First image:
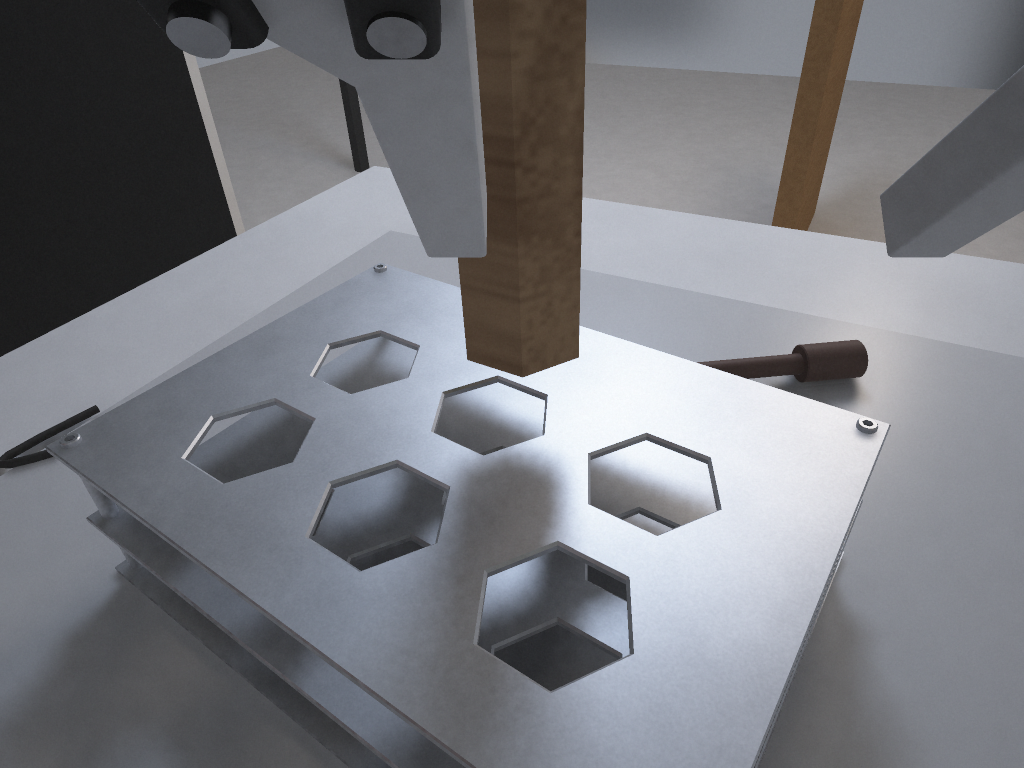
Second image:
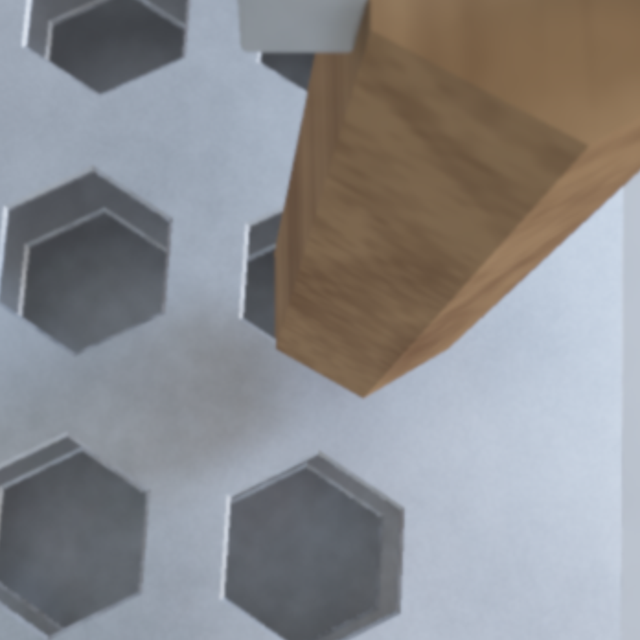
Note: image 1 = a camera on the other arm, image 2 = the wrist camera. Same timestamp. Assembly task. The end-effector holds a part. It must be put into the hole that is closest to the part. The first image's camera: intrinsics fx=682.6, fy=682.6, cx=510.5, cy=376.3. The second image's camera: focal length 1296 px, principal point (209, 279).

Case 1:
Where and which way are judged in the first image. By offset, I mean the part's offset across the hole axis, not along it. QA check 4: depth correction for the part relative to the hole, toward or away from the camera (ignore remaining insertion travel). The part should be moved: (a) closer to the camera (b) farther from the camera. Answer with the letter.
b
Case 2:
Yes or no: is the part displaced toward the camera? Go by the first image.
Yes
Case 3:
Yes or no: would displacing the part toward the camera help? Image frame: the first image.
No
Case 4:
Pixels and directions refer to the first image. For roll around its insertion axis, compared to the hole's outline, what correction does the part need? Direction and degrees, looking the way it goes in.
Clockwise 4°
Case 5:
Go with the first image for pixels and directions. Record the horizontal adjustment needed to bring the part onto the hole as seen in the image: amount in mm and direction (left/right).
10.4 mm left
